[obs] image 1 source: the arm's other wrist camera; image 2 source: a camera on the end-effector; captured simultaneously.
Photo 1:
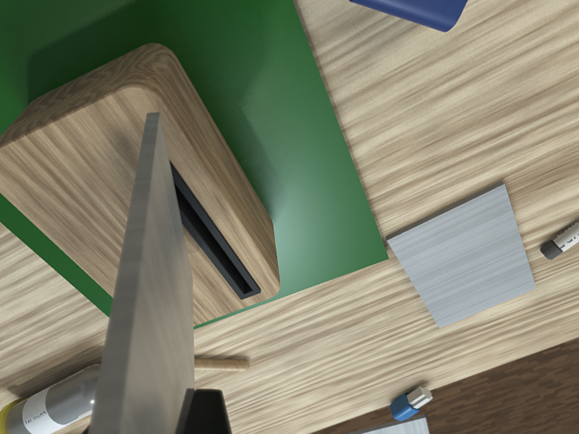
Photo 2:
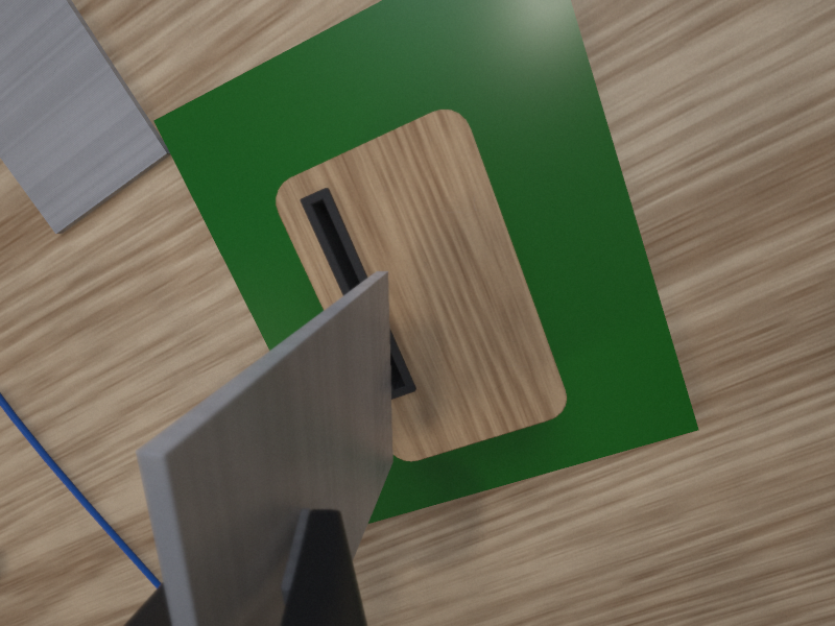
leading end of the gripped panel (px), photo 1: (173, 206)
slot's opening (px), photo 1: (209, 240)
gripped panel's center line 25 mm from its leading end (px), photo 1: (171, 257)
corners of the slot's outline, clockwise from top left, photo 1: (155, 175), (165, 170), (252, 290), (244, 293)
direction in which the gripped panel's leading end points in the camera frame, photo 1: [-0.19, -0.58, 0.79]
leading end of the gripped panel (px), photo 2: (385, 372)
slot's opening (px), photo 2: (360, 299)
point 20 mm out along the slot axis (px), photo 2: (344, 315)
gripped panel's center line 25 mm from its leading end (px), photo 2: (362, 409)
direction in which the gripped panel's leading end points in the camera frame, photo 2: [0.19, -0.29, 0.94]
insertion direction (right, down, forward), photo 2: [0.11, -0.27, 0.96]
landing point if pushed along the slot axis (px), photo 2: (389, 363)
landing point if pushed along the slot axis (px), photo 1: (175, 193)

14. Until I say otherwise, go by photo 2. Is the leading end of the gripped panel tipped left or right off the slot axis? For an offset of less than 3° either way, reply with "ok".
right

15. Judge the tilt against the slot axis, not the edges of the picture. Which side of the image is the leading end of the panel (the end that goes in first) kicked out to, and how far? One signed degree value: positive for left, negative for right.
-4.9°

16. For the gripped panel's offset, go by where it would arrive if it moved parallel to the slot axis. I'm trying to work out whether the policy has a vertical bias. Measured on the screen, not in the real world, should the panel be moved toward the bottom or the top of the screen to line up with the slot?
Top

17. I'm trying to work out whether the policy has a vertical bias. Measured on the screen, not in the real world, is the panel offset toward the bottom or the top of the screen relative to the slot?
Bottom

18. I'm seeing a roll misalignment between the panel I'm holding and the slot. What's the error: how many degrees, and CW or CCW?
22.4° CW

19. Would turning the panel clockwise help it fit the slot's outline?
No.

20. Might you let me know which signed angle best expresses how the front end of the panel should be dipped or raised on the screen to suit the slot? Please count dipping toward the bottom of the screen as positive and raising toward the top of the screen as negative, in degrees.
+1.6°

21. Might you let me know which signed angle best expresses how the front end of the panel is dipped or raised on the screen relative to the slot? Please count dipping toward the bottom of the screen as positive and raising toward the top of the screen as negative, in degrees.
-1.6°
